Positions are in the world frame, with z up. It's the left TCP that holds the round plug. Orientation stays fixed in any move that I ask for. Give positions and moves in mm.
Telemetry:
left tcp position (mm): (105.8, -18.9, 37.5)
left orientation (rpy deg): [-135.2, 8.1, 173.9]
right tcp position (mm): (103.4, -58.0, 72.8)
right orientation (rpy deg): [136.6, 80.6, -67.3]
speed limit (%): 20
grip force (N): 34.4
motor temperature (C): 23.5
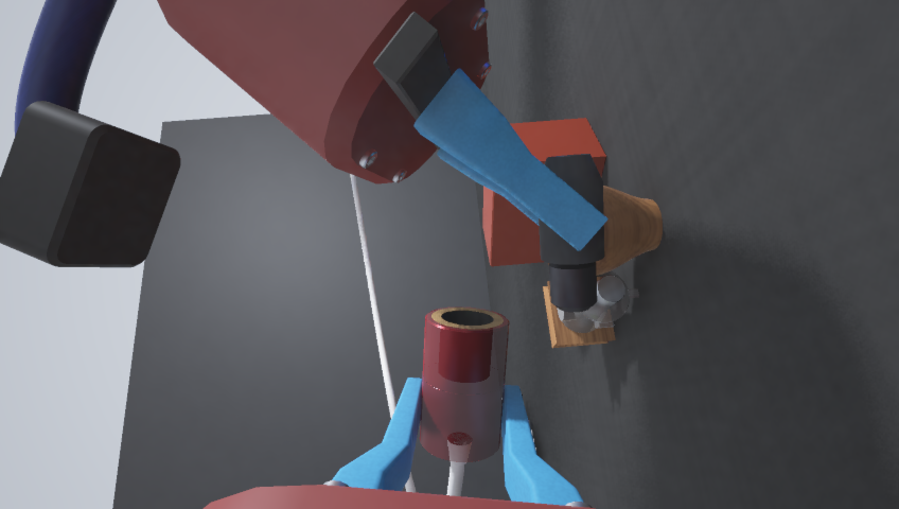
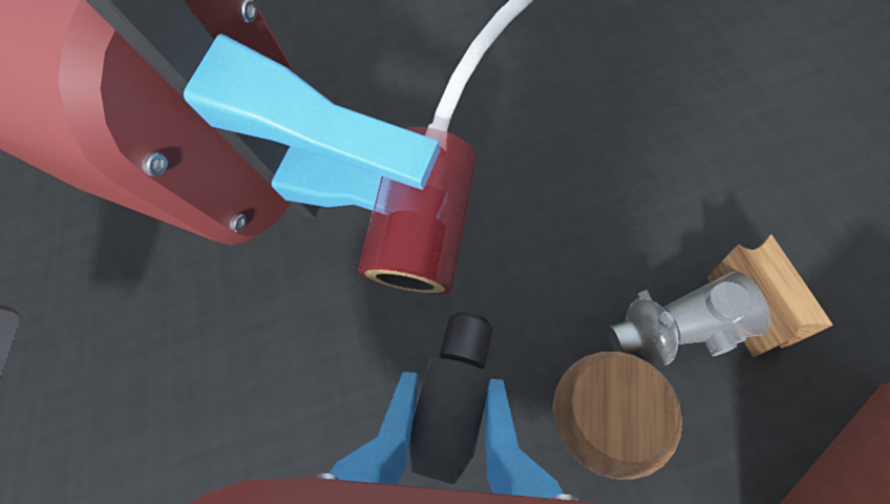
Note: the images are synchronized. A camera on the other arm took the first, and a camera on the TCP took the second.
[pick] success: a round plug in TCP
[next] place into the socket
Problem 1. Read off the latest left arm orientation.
[-135.2, 8.1, 173.9]
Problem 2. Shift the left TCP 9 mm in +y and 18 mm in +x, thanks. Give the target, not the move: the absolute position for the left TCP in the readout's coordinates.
(123.8, -9.9, 37.5)
